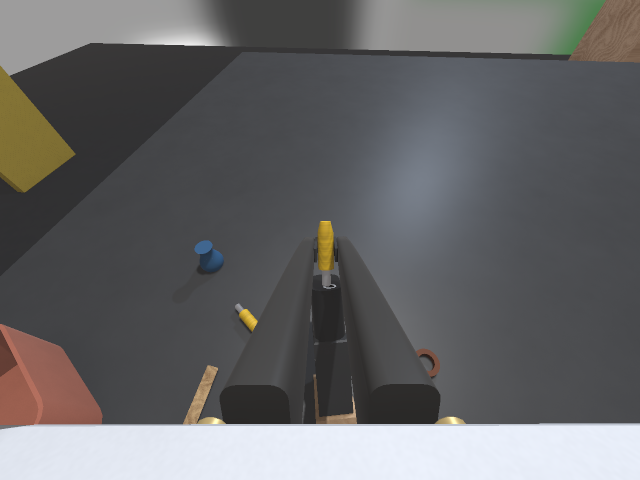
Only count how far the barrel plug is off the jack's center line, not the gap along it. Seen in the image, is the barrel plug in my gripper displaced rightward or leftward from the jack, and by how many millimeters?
Leftward, 2.1 mm
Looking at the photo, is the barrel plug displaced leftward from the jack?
Yes
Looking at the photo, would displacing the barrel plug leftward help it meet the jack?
No
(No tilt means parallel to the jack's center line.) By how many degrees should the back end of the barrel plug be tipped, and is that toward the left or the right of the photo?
3°, toward the left.
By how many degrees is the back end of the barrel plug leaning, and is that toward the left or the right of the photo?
3°, toward the right.
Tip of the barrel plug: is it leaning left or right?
Left.
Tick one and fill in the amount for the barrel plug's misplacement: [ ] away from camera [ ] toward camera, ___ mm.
Toward camera, 10.3 mm
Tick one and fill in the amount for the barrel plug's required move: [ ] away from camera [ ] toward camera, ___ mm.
Away from camera, 10.3 mm
